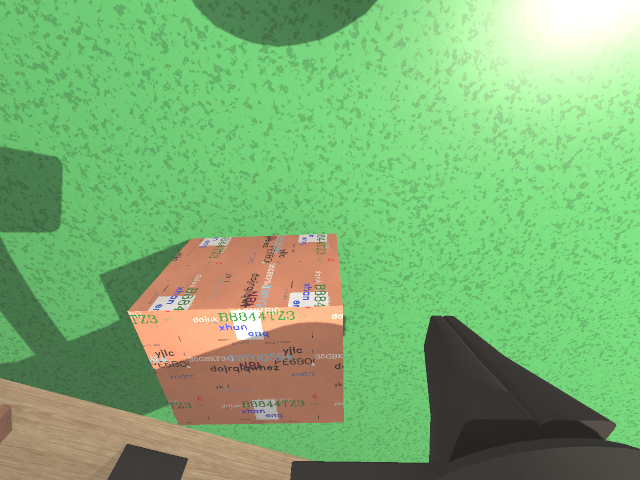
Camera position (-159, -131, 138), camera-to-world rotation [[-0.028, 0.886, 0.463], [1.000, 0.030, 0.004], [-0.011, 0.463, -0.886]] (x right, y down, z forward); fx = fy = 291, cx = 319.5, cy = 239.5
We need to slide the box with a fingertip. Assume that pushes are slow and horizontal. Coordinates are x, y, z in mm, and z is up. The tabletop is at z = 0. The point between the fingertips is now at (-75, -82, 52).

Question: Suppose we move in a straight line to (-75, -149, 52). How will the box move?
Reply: It slides, and turns counterclockwise by about 15° (seen from above).

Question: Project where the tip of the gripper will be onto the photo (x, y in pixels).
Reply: (270, 325)

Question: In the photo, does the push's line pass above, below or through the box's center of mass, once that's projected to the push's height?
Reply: Above it
